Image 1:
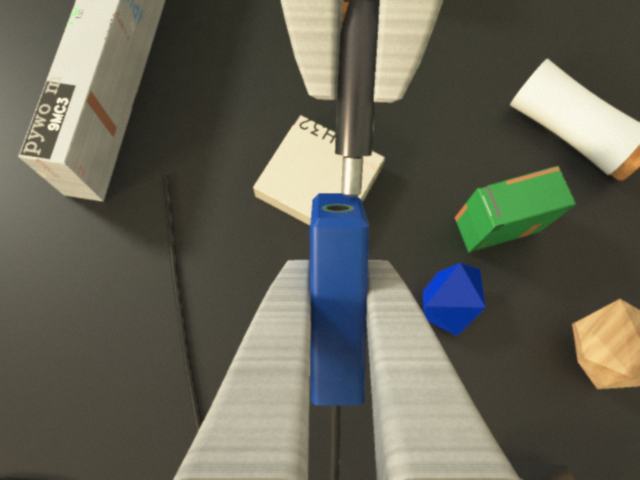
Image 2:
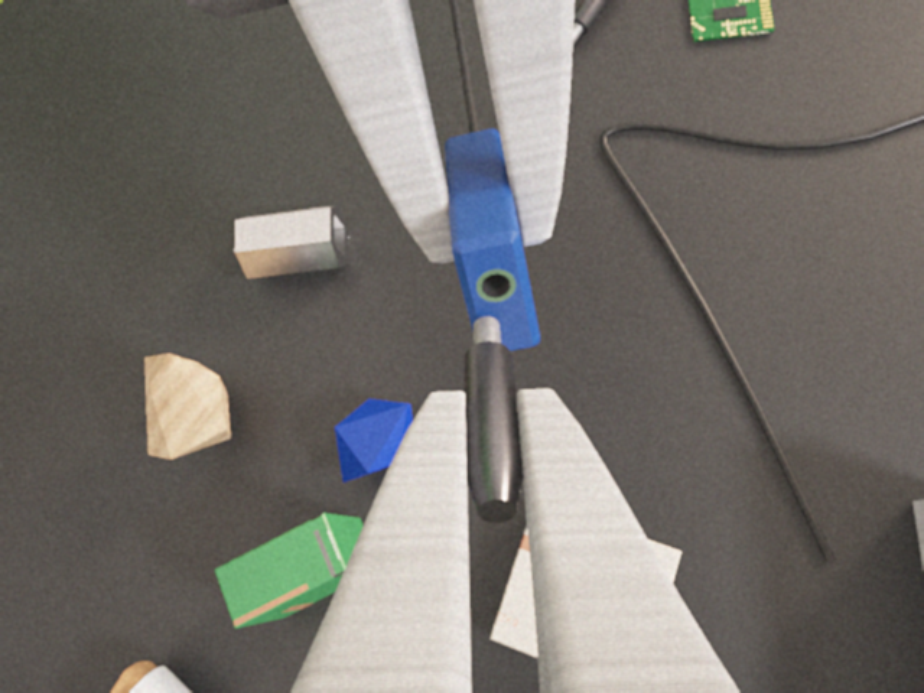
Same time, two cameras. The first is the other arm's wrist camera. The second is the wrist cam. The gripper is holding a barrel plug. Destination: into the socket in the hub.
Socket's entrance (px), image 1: (337, 208)
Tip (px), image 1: (351, 195)
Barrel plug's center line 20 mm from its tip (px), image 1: (355, 119)
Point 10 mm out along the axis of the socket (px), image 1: (338, 169)
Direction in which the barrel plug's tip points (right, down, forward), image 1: [-0.04, 0.96, 0.26]
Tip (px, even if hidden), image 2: (486, 324)
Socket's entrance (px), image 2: (496, 285)
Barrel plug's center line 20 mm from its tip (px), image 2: (490, 391)
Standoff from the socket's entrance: 1 mm
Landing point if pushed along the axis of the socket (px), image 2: (485, 320)
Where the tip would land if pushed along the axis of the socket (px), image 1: (350, 200)
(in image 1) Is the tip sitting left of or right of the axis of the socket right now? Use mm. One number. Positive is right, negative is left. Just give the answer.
3
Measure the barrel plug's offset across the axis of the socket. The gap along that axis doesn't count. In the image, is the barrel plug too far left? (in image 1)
No
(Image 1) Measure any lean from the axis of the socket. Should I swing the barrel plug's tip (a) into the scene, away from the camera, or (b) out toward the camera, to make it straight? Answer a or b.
a
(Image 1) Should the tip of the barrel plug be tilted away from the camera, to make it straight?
Yes
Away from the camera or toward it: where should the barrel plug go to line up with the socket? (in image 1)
Toward it
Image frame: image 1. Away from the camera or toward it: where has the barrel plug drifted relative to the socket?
Away from it
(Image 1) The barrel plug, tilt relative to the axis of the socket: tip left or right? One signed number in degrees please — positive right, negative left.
-2
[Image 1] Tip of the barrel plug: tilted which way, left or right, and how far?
2° to the left
